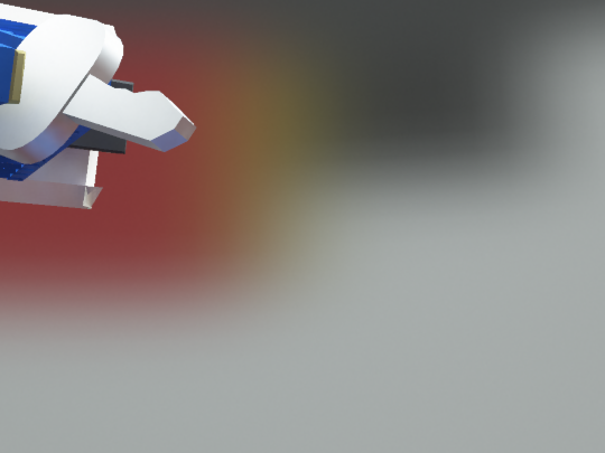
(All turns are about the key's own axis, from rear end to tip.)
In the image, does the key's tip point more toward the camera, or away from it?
toward

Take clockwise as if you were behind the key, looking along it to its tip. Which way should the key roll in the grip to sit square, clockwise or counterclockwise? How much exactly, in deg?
clockwise, 27 deg

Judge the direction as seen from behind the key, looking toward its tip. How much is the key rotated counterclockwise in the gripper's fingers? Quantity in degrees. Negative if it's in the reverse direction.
27

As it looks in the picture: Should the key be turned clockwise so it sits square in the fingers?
no
